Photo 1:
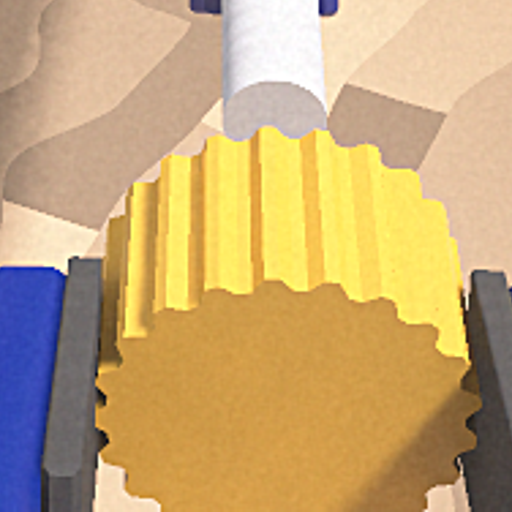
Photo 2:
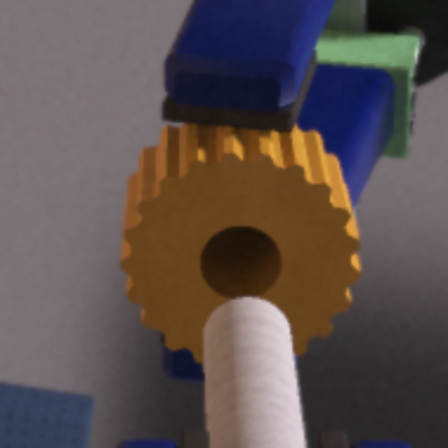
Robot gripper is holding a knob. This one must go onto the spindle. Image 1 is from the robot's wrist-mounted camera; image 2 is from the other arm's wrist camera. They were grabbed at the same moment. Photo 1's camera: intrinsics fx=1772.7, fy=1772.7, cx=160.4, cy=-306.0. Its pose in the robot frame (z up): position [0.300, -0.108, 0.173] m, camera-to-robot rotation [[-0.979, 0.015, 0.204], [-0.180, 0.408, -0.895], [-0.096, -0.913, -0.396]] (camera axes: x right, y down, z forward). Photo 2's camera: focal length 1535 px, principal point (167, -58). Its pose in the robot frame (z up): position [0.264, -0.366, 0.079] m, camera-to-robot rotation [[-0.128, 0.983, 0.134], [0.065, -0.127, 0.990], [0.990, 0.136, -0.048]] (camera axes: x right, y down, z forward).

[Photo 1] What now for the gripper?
It's lined up and straight, so slide it straight on.
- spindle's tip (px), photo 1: (274, 121)
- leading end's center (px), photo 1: (279, 262)
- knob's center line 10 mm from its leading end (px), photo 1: (283, 374)
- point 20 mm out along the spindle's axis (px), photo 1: (281, 315)
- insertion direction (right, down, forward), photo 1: [0.03, -0.47, 0.88]
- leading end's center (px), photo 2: (240, 263)
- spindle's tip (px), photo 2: (246, 336)
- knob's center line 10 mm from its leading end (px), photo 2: (237, 220)
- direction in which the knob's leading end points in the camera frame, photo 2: [-0.01, 0.28, -0.96]
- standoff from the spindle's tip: 0.0151 m
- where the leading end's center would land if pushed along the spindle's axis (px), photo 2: (246, 336)
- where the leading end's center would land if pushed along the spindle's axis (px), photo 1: (273, 121)
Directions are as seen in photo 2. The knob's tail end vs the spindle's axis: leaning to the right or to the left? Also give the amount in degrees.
0°
